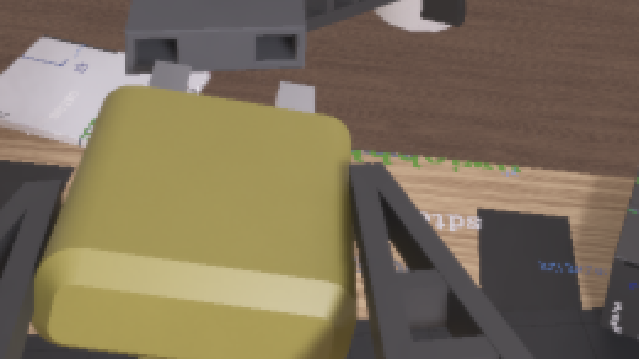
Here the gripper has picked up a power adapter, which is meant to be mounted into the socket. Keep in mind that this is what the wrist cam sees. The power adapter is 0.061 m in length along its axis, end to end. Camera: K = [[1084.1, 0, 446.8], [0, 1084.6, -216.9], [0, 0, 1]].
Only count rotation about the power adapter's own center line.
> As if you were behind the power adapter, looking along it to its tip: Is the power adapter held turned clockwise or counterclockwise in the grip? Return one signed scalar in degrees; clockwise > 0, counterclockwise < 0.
11
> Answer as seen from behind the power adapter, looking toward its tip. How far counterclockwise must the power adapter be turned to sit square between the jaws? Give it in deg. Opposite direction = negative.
11
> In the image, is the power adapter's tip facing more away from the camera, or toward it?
Away
